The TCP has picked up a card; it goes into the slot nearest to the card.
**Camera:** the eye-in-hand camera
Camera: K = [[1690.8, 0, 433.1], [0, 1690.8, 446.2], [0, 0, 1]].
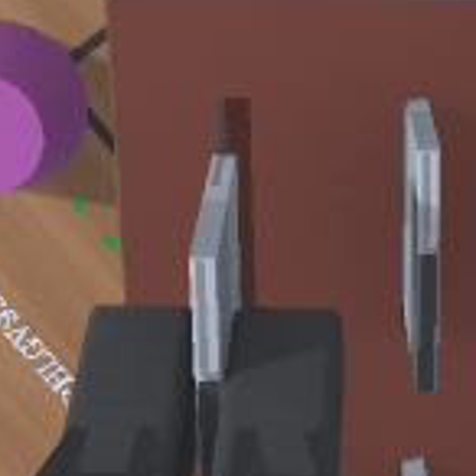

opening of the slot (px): [237, 217]
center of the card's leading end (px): [229, 273]
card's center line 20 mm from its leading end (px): [218, 349]
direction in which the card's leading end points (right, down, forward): [-0.06, -0.41, 0.91]
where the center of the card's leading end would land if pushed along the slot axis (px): [237, 222]
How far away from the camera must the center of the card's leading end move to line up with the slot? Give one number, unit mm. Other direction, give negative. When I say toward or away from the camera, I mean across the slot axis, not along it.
-0.5
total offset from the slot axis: 0.5 mm
